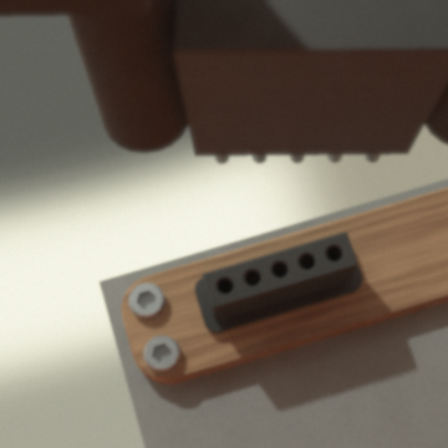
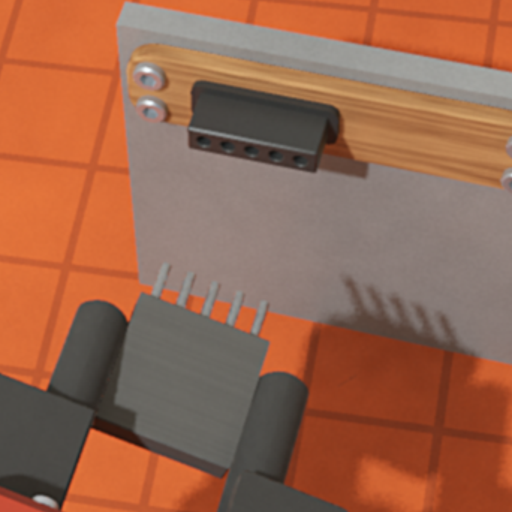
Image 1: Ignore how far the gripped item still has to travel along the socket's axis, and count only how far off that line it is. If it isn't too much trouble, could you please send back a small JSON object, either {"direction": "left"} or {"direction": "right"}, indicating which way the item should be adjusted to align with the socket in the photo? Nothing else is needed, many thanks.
{"direction": "left"}
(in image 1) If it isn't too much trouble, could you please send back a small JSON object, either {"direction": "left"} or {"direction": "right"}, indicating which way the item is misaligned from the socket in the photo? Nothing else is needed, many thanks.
{"direction": "right"}
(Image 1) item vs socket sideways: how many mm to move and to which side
0.6 mm, left
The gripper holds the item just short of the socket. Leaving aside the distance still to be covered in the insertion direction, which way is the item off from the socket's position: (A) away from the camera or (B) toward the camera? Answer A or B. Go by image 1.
A
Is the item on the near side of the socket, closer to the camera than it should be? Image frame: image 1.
No
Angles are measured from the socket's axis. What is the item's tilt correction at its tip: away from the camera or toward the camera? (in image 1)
The tip needs 5° toward the camera.
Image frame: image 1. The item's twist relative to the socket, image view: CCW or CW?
CW
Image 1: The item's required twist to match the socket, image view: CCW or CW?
CCW
